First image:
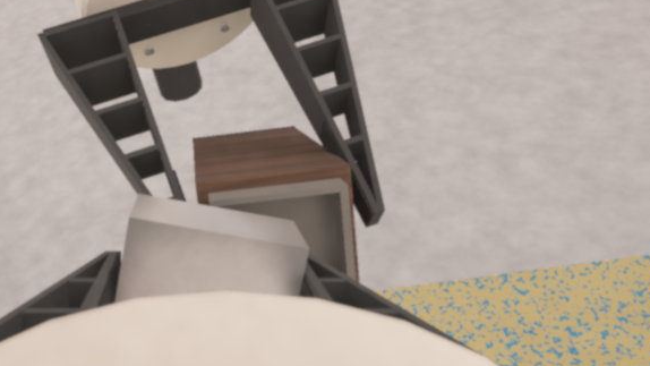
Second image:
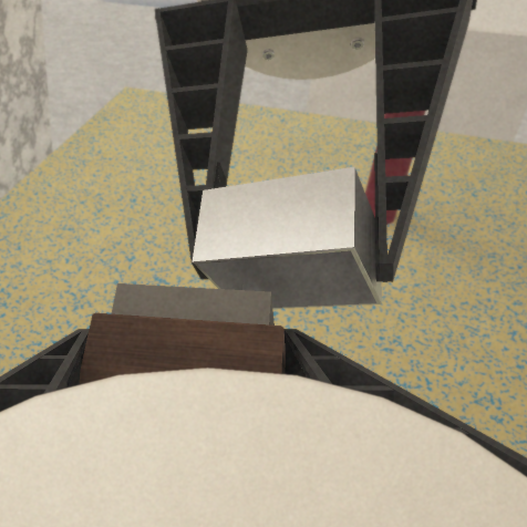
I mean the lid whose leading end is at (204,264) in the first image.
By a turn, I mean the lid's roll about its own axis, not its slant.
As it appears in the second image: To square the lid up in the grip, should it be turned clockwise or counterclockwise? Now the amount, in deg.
10° clockwise
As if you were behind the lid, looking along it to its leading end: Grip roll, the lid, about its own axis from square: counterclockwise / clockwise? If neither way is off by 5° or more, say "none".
clockwise
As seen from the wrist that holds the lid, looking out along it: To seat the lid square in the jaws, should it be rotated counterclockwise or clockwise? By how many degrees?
10° counterclockwise
